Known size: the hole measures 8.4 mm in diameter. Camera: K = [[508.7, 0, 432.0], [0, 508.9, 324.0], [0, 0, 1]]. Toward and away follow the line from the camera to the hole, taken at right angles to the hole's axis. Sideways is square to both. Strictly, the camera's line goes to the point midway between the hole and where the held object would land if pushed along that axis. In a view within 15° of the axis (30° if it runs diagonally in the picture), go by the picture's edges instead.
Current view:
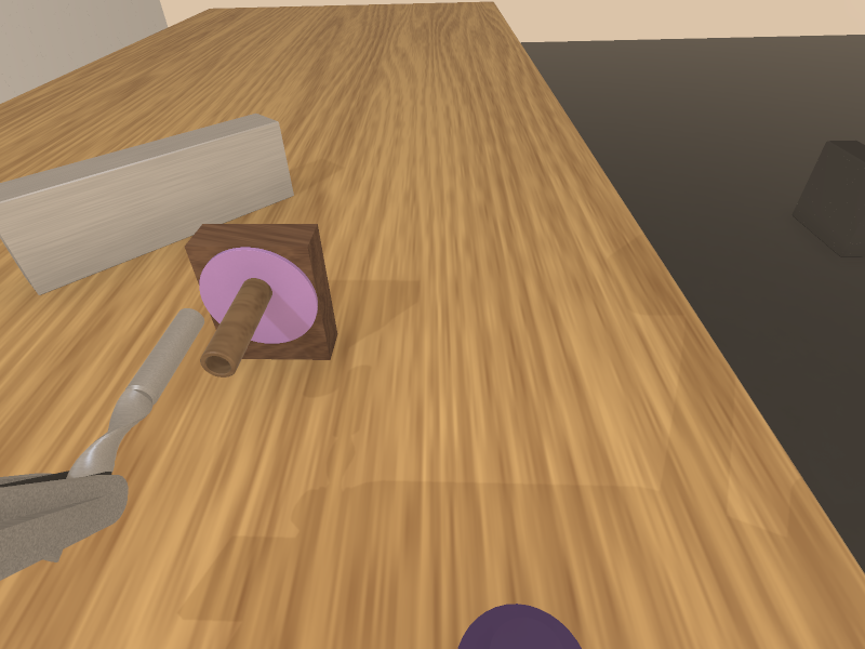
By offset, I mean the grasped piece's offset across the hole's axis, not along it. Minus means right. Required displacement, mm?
-13.9 mm
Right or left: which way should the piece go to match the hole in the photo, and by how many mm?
Right, 13.9 mm
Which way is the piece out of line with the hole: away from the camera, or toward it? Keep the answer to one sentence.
It is out of line toward the camera.
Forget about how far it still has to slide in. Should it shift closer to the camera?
No
